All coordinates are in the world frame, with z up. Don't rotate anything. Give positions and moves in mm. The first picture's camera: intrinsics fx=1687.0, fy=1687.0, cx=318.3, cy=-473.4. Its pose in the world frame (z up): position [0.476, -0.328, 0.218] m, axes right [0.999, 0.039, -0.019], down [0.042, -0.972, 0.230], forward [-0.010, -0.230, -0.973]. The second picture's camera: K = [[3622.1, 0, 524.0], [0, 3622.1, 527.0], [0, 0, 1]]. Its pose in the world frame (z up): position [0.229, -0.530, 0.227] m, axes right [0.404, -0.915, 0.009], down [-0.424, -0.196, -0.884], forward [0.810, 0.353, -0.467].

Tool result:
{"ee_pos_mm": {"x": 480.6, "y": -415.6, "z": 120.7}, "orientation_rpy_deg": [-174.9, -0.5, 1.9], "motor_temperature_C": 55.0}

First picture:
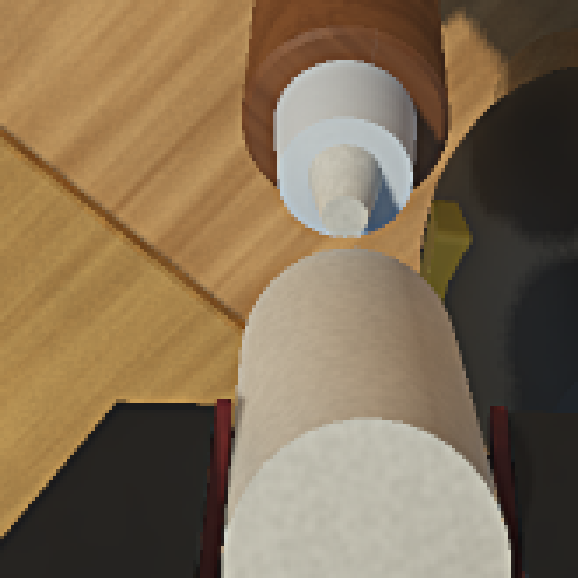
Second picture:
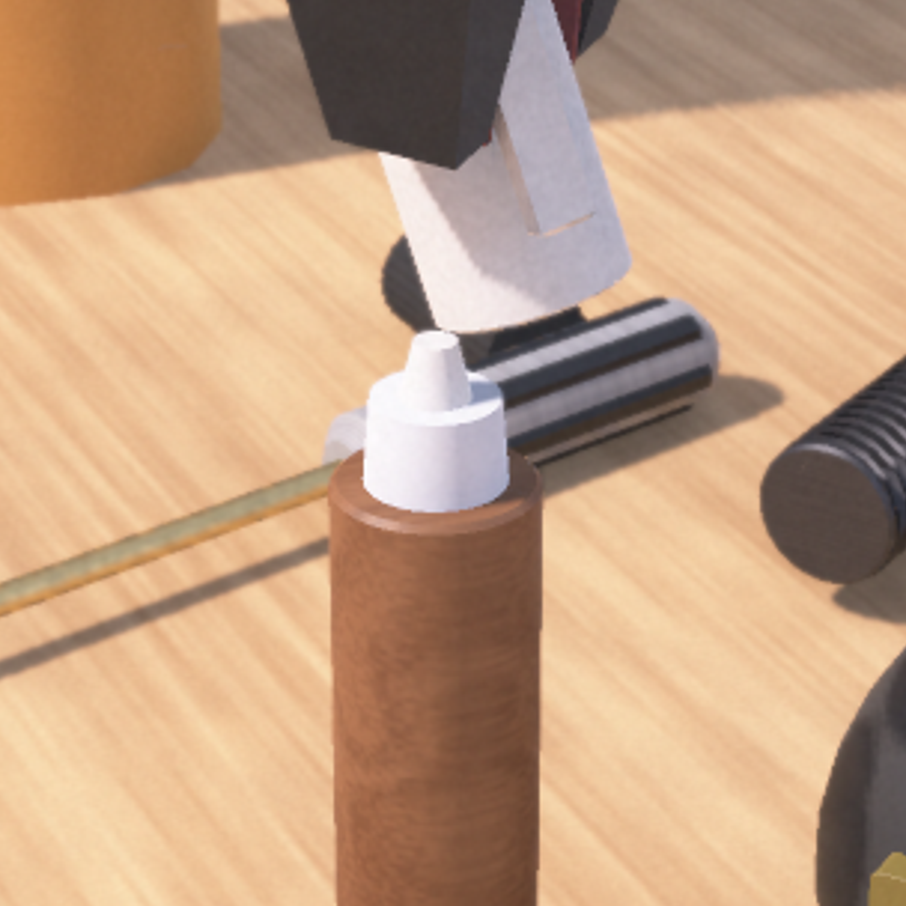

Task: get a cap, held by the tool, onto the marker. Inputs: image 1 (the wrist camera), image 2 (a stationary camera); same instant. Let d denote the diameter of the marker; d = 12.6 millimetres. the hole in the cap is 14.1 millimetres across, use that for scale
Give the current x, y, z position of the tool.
{"x": 480.6, "y": -415.6, "z": 120.7}

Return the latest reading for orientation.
[-174.9, -0.5, 1.9]

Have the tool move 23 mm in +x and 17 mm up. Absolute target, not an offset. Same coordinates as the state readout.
{"x": 503.6, "y": -415.6, "z": 137.7}
